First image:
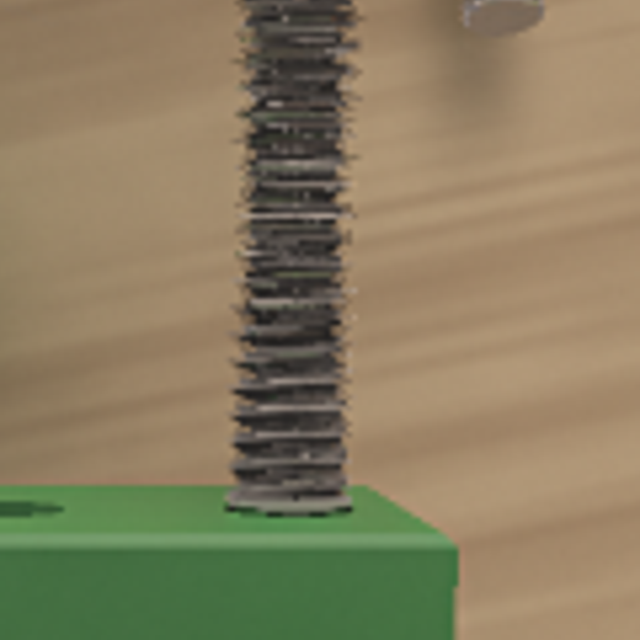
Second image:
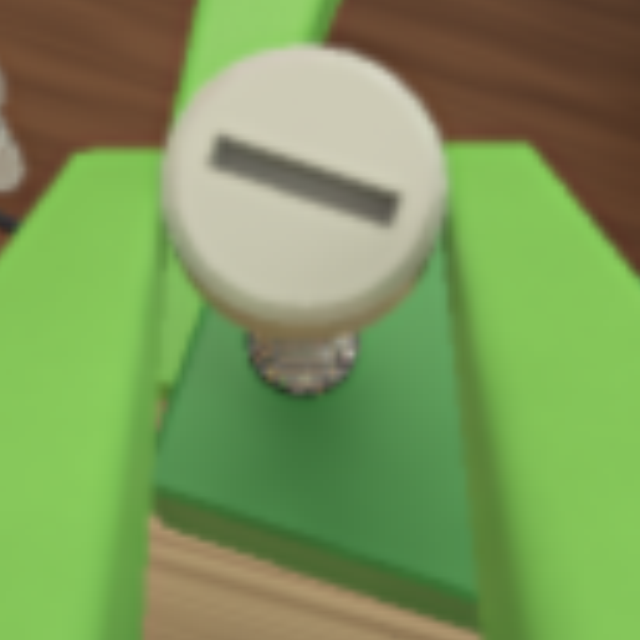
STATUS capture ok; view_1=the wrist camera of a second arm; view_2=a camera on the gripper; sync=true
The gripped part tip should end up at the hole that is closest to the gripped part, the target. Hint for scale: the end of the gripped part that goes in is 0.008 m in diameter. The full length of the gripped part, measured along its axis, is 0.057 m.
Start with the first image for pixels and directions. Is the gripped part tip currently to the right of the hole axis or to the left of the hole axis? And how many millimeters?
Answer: 0.0 mm
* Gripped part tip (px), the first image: (288, 506)
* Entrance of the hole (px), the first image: (288, 508)
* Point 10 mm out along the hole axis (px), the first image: (292, 348)
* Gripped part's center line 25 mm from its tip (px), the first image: (297, 99)
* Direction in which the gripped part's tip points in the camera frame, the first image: [0.00, 0.99, 0.16]
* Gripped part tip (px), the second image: (303, 339)
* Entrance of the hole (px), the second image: (302, 341)
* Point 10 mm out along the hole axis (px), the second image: (302, 320)
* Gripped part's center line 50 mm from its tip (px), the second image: (303, 207)
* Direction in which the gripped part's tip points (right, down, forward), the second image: [-0.01, 0.25, 0.97]
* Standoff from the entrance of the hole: 0.2 mm
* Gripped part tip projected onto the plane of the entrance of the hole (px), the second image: (303, 340)
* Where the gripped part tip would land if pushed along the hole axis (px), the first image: (288, 509)
